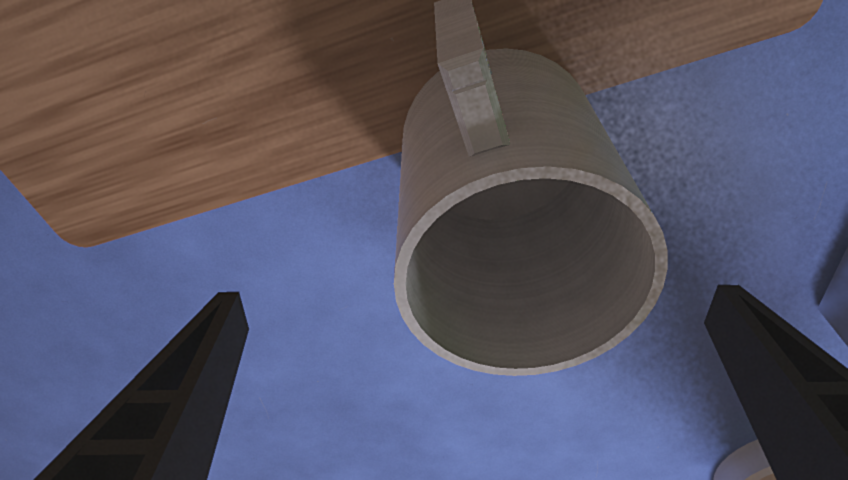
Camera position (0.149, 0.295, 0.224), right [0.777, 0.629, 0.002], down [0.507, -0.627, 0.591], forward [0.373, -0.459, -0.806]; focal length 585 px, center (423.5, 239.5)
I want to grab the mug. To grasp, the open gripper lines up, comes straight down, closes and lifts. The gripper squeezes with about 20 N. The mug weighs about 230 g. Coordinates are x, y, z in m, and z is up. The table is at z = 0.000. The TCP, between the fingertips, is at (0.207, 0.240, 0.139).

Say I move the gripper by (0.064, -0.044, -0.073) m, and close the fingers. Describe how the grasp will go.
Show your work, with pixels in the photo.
Open fingertips: (387, 321) and (634, 318)
Their height above the table: 0.066 m
Way in: clear.
The fingers overlap it by 0.026 m from their tips.
They meet a corner or a slope.
That's too steep for friction to hold.
Answer: It slips out as the fingers close.
